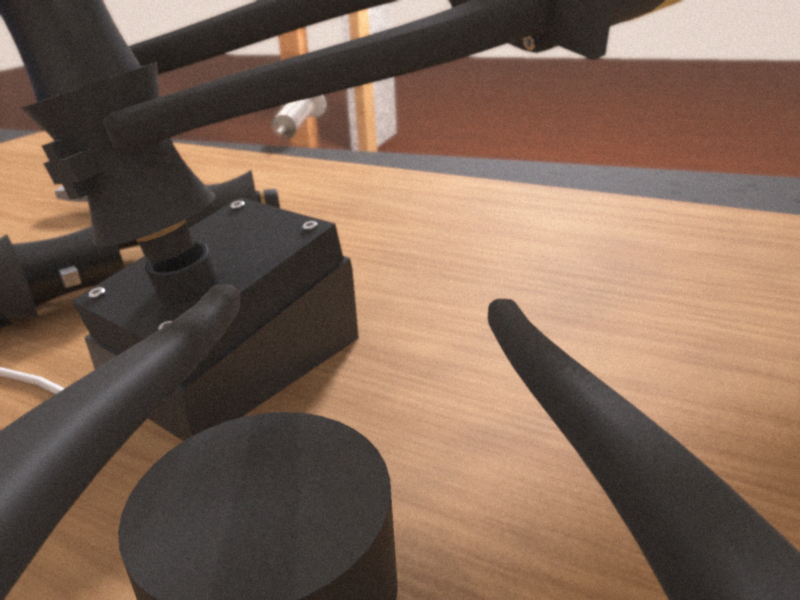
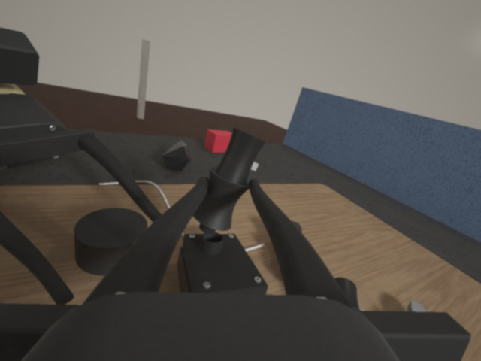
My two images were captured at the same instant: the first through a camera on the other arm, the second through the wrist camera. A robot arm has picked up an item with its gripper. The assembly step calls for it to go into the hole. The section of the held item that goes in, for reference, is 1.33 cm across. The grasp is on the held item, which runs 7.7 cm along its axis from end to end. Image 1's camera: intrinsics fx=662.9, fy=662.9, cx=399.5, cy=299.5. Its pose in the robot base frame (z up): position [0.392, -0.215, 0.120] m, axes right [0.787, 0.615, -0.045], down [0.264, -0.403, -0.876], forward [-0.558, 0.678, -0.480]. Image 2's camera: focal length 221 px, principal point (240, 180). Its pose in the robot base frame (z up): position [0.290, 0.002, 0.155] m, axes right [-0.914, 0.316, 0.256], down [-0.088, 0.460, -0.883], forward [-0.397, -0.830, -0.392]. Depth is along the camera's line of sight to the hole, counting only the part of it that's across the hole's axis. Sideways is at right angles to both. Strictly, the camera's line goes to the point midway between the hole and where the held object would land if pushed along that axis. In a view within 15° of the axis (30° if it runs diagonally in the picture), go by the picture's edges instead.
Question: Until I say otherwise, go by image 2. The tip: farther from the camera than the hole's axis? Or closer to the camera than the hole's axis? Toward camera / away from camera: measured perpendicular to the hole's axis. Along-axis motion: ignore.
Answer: farther

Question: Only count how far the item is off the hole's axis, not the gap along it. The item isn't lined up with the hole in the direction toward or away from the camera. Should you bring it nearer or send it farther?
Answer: Nearer

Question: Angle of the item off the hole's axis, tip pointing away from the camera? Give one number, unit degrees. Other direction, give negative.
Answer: -1

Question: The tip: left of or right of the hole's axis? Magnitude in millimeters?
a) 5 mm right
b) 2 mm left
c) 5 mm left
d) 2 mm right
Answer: c

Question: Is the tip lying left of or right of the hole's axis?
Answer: left
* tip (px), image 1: (171, 251)
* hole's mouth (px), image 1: (176, 257)
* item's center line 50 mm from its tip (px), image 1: (78, 59)
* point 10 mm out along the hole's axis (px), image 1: (163, 225)
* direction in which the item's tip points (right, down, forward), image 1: [0.29, 0.86, 0.42]
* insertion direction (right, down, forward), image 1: [0.15, 0.79, 0.59]
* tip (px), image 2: (206, 229)
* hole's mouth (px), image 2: (212, 237)
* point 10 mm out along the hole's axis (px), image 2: (214, 225)
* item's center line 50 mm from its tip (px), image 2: (233, 170)
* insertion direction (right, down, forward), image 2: [-0.20, 0.95, 0.24]
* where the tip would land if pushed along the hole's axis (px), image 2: (205, 235)
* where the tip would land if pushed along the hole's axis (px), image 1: (178, 266)

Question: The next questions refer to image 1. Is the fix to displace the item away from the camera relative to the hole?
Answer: Yes

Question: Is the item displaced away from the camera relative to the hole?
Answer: No
